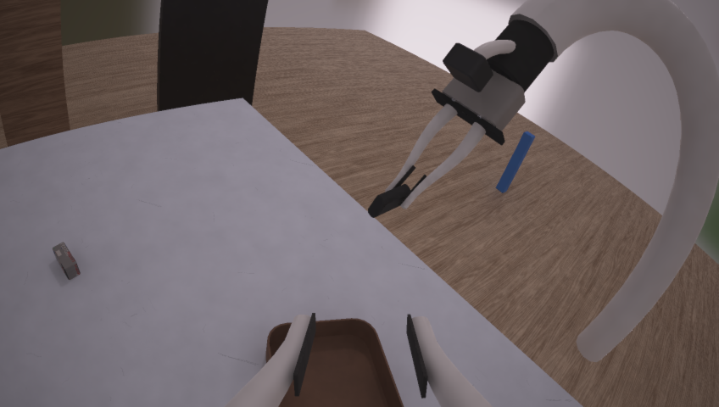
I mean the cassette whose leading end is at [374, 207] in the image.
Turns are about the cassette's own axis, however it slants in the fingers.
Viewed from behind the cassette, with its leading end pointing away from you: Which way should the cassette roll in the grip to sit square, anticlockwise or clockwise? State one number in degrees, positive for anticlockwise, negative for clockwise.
-17.2
